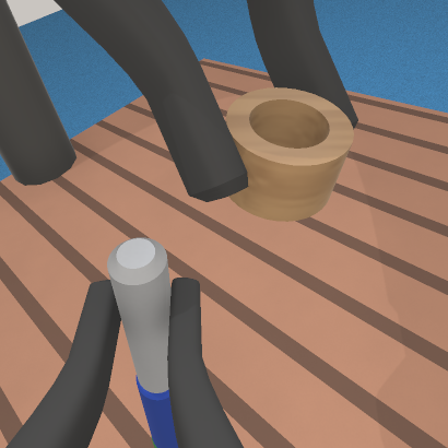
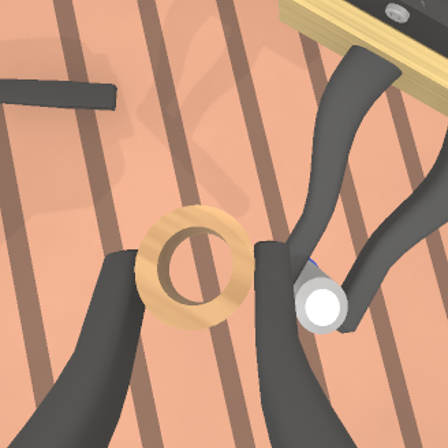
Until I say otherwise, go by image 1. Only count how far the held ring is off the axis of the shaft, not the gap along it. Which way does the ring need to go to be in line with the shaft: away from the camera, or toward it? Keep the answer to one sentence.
It needs to go toward the camera.
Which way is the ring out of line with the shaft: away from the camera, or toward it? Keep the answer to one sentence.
It is out of line away from the camera.
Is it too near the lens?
No
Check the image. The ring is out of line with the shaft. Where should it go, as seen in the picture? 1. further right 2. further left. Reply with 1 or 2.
2
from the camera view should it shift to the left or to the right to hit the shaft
to the left
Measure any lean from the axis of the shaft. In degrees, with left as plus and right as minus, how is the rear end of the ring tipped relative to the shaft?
-3°
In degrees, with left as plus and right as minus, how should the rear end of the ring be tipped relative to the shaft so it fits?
+3°
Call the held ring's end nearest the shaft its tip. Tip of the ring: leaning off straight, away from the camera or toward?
Away
